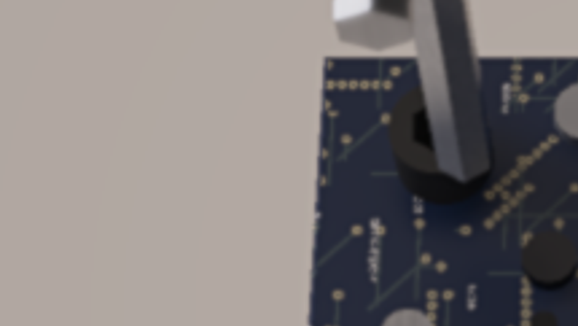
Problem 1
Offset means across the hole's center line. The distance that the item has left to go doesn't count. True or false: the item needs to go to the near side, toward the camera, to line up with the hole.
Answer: False

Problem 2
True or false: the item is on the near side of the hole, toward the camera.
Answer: True

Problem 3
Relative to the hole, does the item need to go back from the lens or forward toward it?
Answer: Back from the lens, 8.7 mm.

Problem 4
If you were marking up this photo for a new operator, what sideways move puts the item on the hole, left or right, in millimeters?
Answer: Left, 2.4 mm

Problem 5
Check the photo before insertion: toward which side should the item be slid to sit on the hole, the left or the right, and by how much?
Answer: The left, 2.4 mm

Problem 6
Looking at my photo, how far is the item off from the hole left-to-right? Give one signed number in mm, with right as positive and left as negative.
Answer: +2.4 mm
